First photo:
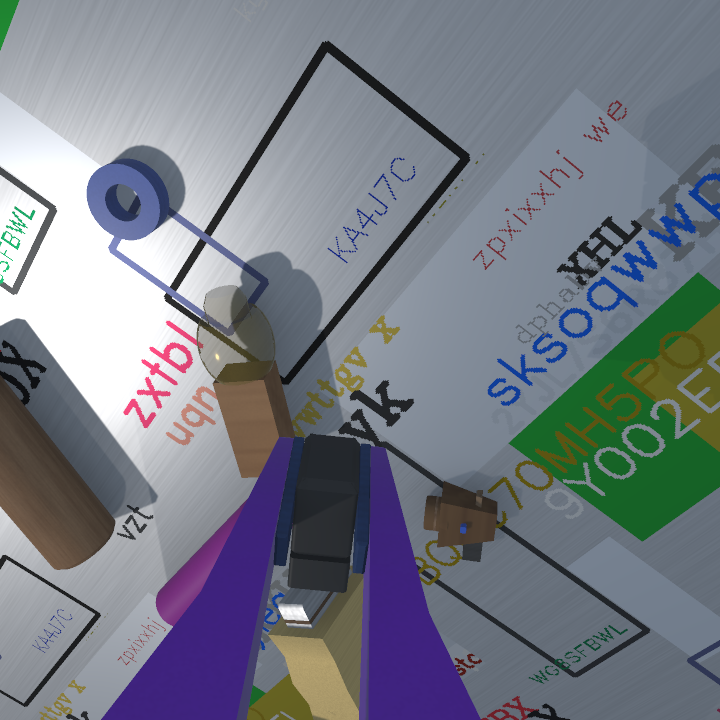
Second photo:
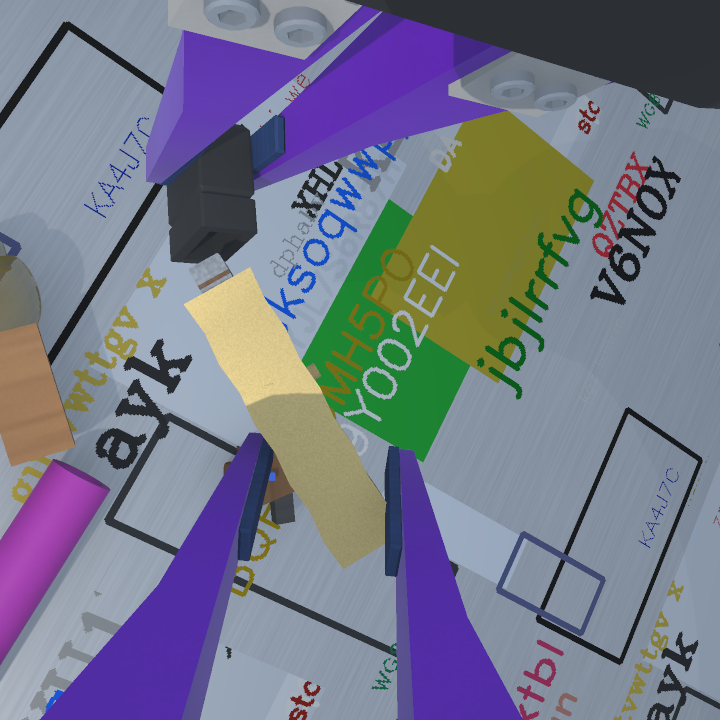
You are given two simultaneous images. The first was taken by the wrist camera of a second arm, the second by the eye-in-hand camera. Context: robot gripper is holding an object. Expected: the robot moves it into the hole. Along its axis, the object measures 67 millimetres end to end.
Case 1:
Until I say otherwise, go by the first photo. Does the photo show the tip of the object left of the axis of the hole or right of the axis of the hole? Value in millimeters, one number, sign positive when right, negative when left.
-1.6
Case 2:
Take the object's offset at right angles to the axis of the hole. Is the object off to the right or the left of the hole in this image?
The left
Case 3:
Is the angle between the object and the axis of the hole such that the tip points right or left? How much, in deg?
left, 28°
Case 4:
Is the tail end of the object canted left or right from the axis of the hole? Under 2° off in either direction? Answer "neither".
right
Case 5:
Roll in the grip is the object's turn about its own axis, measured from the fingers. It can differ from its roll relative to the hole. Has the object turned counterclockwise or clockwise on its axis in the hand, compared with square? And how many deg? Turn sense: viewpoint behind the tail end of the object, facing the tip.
clockwise, 5°
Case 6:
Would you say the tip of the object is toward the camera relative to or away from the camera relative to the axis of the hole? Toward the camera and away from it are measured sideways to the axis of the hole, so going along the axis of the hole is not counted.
toward
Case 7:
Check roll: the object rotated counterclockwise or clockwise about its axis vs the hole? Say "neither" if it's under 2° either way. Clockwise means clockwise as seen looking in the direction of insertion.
counterclockwise
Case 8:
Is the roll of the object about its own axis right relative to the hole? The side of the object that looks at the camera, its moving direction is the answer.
no
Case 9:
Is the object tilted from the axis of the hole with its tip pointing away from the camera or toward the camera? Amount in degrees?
away, 2°
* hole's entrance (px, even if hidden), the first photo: [320, 556]
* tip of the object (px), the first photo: [310, 577]
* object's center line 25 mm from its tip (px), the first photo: [353, 667]
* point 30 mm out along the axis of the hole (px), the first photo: [308, 668]
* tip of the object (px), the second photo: [207, 265]
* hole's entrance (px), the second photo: [212, 247]
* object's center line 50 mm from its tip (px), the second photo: [327, 470]
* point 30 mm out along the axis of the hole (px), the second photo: [221, 386]
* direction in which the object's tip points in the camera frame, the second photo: [-0.50, -0.87, -0.06]
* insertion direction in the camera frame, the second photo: [-0.09, -0.98, 0.17]
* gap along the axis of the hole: 4.5 mm
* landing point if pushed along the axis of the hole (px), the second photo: [206, 244]
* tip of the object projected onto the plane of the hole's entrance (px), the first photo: [312, 559]
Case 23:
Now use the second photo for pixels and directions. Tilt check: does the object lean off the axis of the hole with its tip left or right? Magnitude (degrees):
left, 26°
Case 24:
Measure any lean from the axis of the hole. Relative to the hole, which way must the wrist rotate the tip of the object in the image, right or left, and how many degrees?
Right, 26 degrees
